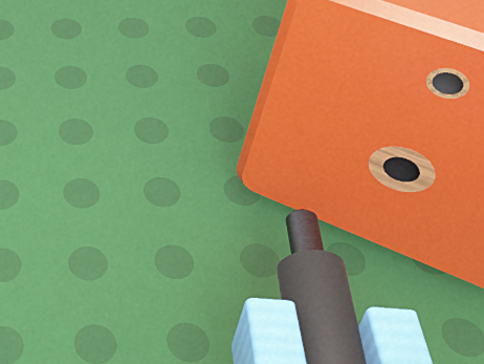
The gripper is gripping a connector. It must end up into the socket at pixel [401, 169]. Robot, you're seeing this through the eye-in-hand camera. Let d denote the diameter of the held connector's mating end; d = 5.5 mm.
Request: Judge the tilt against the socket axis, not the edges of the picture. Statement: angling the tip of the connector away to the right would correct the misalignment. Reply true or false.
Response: true
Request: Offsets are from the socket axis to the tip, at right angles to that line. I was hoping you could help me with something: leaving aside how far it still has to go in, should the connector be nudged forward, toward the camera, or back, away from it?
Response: forward
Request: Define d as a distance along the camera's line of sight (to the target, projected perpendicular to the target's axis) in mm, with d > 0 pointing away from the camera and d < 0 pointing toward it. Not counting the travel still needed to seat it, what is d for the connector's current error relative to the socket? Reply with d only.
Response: 4
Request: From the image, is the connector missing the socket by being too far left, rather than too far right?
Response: Yes
